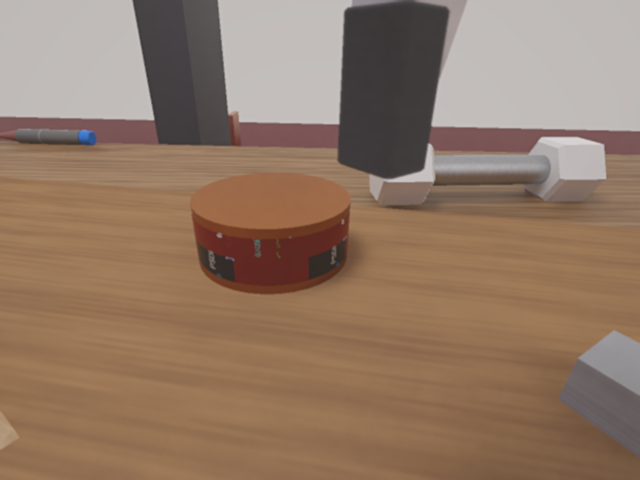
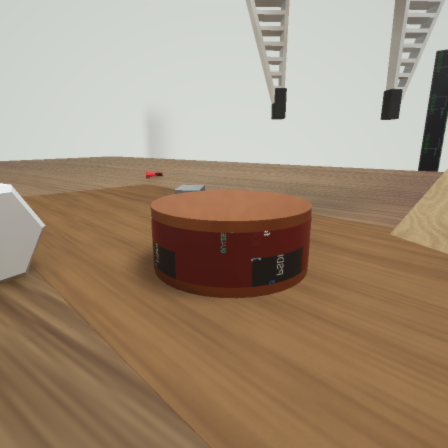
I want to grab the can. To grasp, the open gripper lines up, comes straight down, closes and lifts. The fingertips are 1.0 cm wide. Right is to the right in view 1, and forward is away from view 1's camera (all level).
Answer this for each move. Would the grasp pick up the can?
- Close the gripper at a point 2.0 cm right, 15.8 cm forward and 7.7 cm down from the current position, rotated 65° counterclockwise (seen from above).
Yes
